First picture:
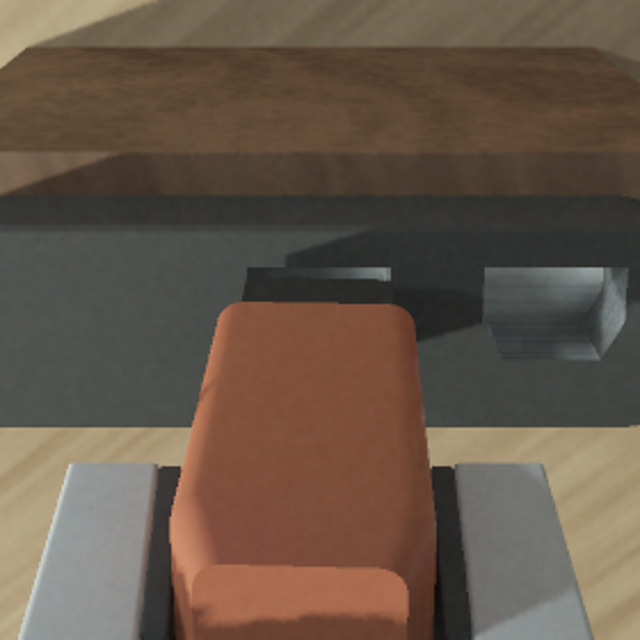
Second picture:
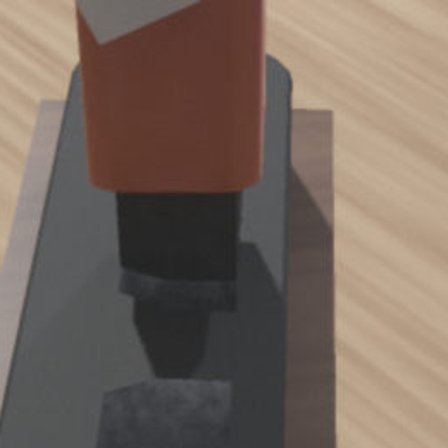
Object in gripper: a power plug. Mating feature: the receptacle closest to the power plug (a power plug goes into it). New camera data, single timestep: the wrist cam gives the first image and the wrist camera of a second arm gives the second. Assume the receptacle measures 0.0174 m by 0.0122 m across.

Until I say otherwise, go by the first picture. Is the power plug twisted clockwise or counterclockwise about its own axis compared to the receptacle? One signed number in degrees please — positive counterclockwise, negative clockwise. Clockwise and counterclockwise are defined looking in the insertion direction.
0
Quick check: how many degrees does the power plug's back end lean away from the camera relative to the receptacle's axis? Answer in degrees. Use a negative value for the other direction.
3
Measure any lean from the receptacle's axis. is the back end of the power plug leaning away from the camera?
yes
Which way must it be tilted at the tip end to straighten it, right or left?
left
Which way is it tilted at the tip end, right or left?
right
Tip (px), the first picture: (318, 323)
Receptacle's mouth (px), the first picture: (318, 313)
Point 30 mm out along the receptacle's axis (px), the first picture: (321, 445)
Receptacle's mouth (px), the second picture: (181, 260)
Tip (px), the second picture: (182, 237)
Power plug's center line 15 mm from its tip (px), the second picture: (178, 99)
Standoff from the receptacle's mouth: 2.9 mm
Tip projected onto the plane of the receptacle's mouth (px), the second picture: (181, 260)
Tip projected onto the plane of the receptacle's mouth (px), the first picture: (318, 313)
